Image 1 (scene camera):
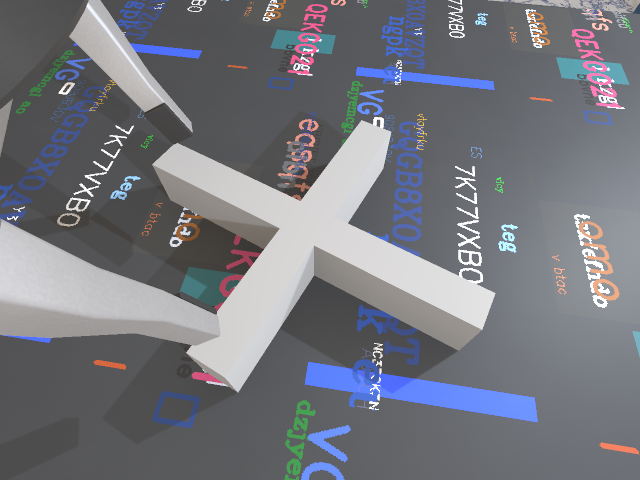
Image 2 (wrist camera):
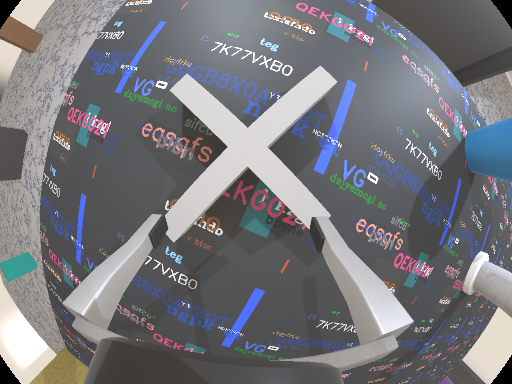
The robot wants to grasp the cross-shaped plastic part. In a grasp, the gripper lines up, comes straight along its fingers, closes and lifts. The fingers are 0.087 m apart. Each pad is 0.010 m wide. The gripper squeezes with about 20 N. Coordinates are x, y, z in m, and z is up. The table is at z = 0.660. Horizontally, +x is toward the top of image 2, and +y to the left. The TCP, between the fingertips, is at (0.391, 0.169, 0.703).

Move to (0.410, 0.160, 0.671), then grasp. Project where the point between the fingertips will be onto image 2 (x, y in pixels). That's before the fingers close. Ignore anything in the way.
(251, 187)

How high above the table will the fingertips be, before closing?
0.011 m

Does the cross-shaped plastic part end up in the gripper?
No.

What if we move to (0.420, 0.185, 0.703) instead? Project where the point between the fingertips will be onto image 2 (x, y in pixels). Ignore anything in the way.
(206, 173)

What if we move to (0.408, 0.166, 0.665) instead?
(243, 190)

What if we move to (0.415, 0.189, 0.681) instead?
(209, 181)
